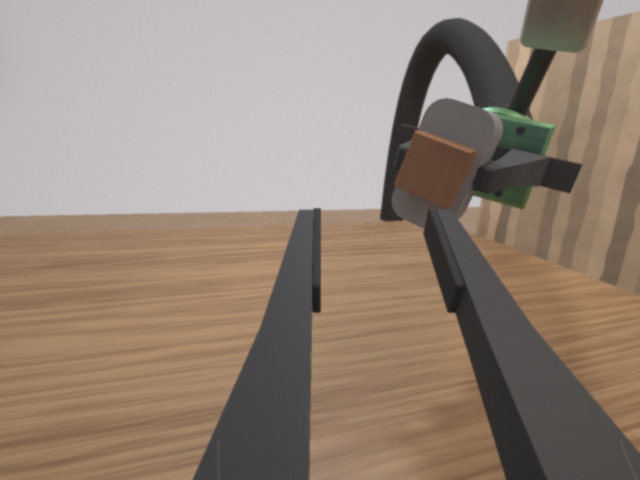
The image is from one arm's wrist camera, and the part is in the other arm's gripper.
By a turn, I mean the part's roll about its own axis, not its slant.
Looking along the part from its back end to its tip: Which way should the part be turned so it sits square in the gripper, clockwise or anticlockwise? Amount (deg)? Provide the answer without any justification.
7 deg clockwise

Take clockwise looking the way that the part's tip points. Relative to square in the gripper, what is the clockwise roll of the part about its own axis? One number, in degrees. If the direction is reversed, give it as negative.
-7

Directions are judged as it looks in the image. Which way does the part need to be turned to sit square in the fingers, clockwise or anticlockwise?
Anticlockwise
